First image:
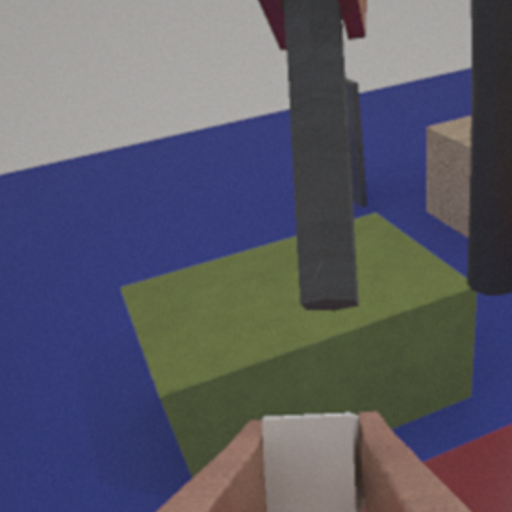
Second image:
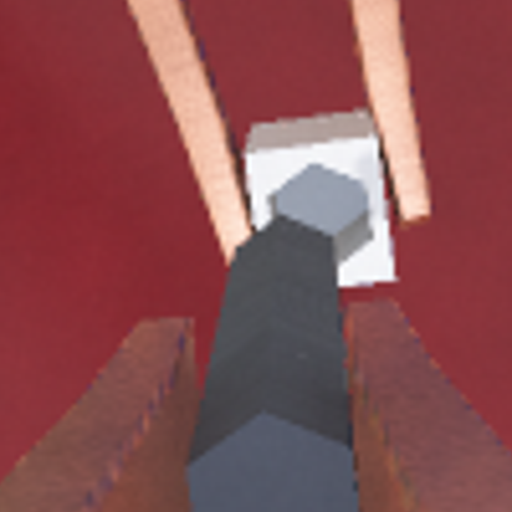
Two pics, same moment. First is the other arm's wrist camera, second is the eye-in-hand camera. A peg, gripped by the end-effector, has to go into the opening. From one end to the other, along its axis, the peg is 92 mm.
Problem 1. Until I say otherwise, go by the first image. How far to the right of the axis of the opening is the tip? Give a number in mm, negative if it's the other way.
4.8
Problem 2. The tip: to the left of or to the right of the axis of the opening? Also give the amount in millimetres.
4.8 mm right
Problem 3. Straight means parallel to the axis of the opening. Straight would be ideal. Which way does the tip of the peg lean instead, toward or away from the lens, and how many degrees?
Away from the lens, 2°
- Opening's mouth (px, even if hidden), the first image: [315, 417]
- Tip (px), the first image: [330, 305]
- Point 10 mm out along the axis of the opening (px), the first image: [313, 377]
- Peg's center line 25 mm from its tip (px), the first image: [324, 207]
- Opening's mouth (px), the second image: [320, 218]
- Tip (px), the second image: [287, 269]
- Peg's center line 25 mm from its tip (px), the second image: [285, 312]
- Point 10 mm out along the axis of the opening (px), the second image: [320, 232]
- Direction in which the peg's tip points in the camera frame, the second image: [-0.03, -0.20, 0.98]
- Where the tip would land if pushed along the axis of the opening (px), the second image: [290, 226]
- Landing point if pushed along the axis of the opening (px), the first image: [334, 416]
